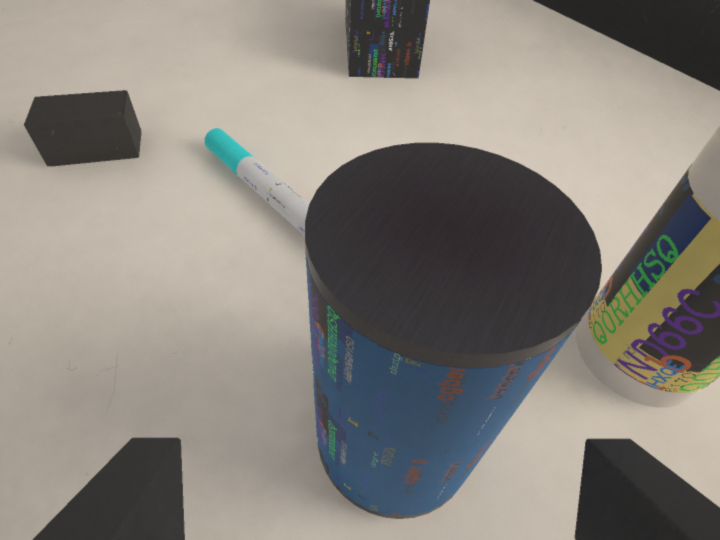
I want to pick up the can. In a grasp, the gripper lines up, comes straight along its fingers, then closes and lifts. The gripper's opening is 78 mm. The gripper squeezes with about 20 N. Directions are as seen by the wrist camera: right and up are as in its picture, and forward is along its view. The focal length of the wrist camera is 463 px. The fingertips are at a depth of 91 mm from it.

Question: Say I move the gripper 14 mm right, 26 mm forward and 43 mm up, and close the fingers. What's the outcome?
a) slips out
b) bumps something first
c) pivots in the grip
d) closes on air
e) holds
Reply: e

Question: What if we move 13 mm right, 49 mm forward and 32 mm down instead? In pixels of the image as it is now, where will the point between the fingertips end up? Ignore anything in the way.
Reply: (421, 520)

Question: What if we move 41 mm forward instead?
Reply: (377, 422)

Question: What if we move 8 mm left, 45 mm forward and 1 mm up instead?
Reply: (348, 414)

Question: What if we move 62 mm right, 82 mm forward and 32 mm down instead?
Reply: (539, 470)

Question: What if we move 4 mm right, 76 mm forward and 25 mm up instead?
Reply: (384, 321)

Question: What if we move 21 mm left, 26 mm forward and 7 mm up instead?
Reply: (296, 412)

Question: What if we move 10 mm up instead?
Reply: (385, 440)
